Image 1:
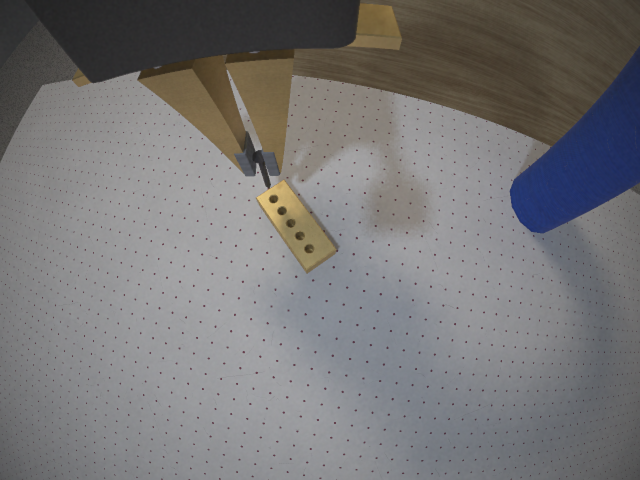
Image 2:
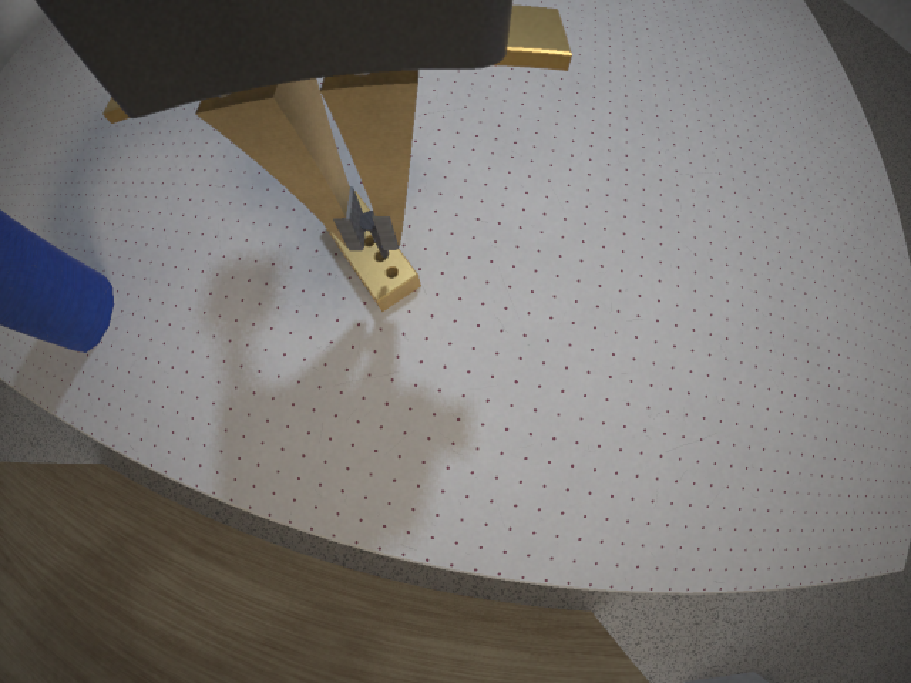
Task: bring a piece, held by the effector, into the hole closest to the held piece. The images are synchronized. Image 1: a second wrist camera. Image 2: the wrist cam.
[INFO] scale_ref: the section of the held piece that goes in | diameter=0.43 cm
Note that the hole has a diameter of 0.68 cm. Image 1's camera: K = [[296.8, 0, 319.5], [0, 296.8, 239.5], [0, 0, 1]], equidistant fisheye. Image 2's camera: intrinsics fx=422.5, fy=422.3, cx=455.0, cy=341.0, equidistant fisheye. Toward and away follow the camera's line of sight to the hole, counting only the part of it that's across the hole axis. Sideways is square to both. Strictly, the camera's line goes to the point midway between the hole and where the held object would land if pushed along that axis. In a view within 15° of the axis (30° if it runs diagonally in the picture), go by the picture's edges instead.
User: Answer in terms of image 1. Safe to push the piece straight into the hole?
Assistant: Yes. It's lined up and straight, so slide it straight in.
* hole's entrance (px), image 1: (273, 198)
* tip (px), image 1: (269, 188)
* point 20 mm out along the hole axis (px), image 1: (269, 188)
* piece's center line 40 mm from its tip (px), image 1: (260, 160)
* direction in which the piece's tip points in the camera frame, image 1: [-0.02, 0.29, 0.96]
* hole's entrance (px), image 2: (391, 272)
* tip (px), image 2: (387, 258)
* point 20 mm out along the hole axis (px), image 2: (386, 258)
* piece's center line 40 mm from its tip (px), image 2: (371, 224)
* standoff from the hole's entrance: 20.0 mm
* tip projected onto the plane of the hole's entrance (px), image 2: (392, 272)
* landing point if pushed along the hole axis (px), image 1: (273, 198)
